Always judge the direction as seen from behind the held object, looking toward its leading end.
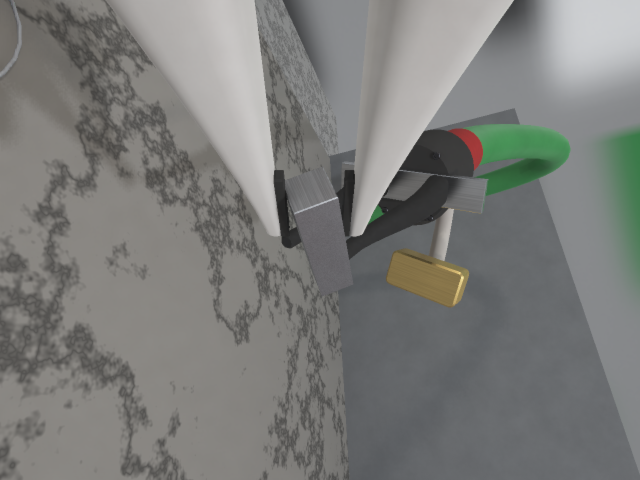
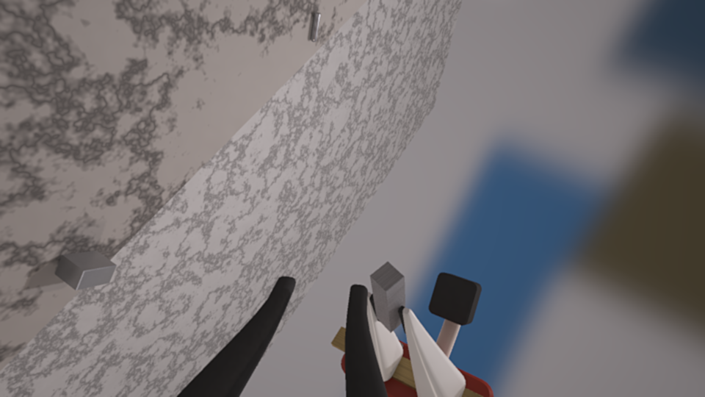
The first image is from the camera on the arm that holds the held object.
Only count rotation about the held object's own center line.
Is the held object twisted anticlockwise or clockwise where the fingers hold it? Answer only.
anticlockwise
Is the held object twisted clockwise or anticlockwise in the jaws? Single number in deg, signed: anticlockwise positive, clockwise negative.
19
